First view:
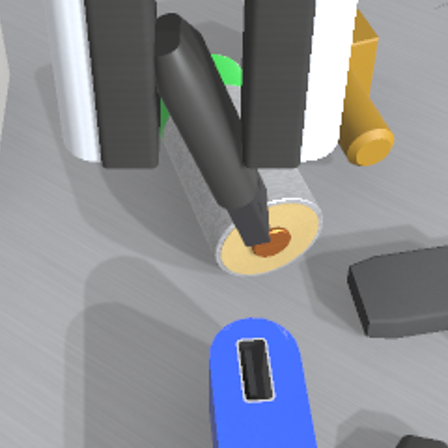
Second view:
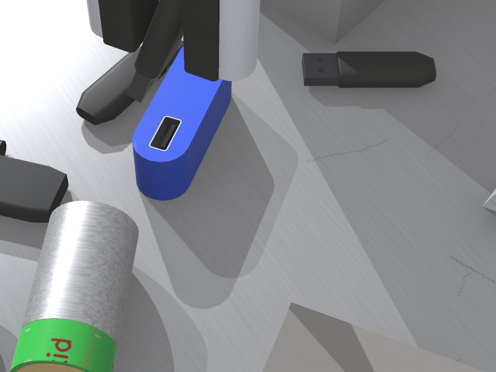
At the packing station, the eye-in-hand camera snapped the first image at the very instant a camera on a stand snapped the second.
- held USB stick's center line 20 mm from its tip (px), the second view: [162, 40]
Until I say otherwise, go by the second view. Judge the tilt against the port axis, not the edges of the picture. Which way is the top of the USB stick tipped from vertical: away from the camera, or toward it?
toward
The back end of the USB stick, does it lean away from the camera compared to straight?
No
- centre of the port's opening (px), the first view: [255, 369]
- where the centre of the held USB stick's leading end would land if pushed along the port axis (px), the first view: [250, 319]
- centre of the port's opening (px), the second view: [165, 133]
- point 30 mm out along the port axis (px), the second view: [161, 63]
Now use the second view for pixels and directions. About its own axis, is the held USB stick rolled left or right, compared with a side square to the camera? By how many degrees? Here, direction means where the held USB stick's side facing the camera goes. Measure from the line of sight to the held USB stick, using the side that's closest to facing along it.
10° left
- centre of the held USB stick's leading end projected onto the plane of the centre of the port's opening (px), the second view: [149, 159]
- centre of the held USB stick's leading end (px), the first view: [256, 217]
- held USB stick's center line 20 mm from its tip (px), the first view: [221, 146]
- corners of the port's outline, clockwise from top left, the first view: [238, 341], [264, 339], [273, 398], [245, 401]
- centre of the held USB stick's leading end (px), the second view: [143, 84]
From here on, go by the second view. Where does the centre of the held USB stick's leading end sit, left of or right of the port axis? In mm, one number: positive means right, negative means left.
-5.3
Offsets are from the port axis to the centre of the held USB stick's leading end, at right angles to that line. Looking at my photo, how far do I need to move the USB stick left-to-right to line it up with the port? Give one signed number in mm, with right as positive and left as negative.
+5.3 mm
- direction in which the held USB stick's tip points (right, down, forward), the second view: [-0.33, 0.47, 0.82]
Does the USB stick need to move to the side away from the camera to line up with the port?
Yes
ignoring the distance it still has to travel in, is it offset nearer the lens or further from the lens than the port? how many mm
nearer the lens, 9.8 mm
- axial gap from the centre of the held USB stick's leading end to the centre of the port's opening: 32.2 mm
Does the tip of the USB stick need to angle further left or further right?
Further right
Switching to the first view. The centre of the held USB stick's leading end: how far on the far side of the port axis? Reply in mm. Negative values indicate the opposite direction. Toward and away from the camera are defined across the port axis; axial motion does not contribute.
11.0
